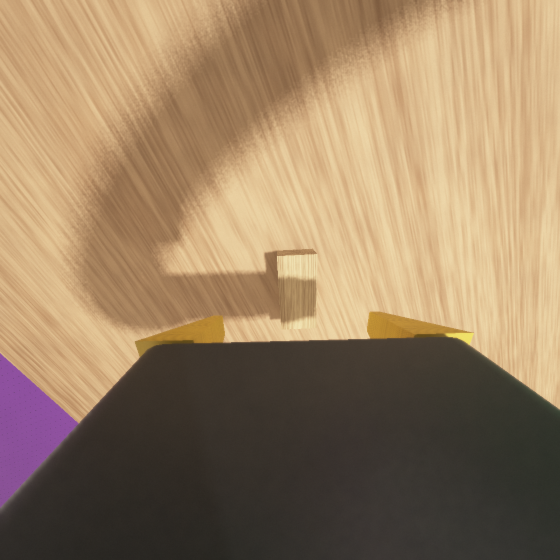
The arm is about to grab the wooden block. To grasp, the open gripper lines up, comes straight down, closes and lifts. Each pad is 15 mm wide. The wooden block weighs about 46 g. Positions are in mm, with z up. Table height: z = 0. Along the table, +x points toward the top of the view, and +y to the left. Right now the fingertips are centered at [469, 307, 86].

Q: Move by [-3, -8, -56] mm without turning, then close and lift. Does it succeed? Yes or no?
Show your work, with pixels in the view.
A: Open fingertips: [247, 296] and [351, 293]
Their height above the table: 31 mm
Way in: clear.
Between the pads: nothing. They close 5 mm short of it.
Answer: No

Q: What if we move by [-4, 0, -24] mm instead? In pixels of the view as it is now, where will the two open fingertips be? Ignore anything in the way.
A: [232, 312] and [354, 309]

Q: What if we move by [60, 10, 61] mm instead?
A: [119, 266] and [450, 258]

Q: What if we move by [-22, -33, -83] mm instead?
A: [274, 300] and [363, 298]

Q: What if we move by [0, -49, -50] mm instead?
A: [290, 294] and [397, 292]

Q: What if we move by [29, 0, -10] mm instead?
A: [223, 280] and [368, 276]

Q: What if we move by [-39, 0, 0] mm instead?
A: [228, 369] and [360, 366]

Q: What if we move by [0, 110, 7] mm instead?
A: [54, 331] and [205, 327]

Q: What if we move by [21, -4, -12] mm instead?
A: [230, 289] and [370, 286]
